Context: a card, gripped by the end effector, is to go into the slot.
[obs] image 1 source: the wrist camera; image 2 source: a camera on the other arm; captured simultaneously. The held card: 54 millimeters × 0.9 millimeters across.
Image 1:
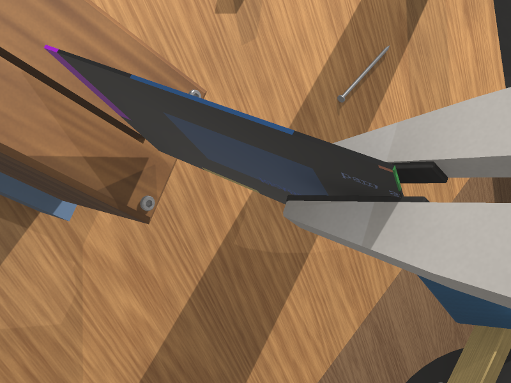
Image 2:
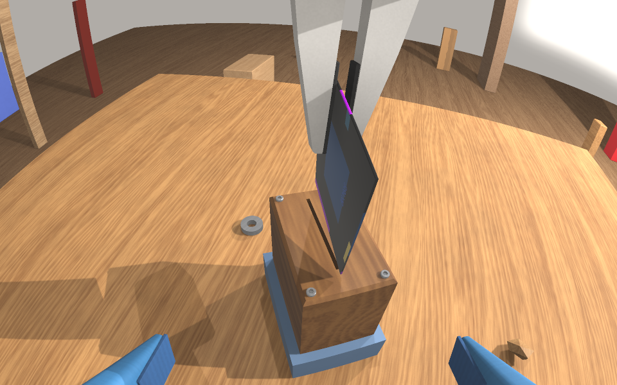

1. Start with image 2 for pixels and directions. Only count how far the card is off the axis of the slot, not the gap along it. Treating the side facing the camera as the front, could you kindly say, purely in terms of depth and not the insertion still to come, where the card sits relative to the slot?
In front of it

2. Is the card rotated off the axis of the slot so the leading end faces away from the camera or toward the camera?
away

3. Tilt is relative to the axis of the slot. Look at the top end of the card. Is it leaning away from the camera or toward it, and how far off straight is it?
Toward the camera, 20 degrees

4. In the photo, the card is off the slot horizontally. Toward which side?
The right side

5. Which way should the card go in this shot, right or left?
It should go left.

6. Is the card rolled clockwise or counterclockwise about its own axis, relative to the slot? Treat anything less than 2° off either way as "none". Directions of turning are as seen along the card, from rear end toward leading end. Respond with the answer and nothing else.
clockwise

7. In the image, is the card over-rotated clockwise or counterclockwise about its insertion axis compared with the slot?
clockwise
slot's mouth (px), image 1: (69, 94)
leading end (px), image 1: (110, 105)
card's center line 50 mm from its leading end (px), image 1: (261, 165)
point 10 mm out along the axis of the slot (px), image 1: (87, 94)
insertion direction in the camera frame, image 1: [-0.70, -0.11, 0.70]
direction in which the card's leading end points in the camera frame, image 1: [-0.81, -0.34, 0.47]
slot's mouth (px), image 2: (321, 230)
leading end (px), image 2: (327, 225)
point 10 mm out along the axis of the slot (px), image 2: (322, 217)
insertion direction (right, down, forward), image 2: [-0.04, 0.77, 0.64]
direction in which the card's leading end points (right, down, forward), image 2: [-0.01, 0.51, 0.86]
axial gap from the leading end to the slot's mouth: 11 mm
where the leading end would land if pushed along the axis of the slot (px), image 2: (326, 239)
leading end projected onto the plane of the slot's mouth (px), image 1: (90, 105)
